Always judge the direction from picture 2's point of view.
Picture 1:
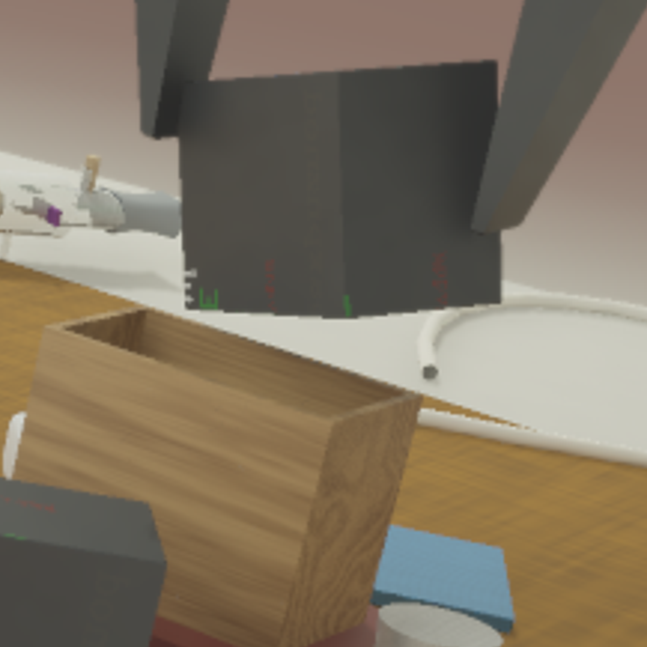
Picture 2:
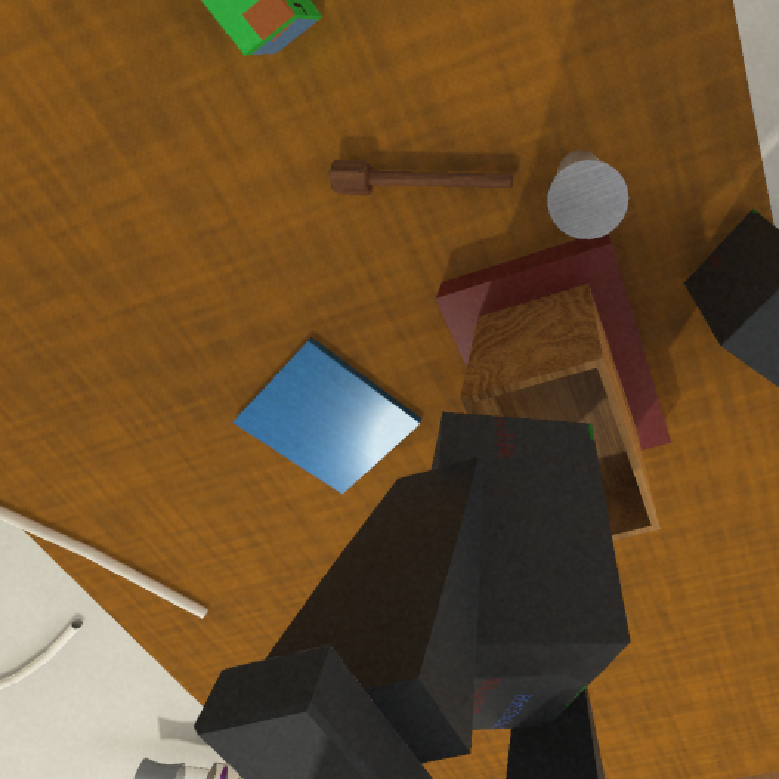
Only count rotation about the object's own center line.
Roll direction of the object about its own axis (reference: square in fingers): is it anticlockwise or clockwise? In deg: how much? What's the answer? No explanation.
Clockwise, 32 deg
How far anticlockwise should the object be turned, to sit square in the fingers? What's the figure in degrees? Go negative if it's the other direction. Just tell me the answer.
32
